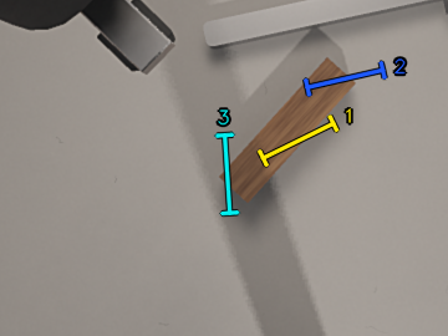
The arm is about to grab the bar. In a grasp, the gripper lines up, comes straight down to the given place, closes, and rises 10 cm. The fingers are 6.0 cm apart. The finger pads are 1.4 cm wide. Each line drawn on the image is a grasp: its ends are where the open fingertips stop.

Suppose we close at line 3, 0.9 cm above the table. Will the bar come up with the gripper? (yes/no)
no
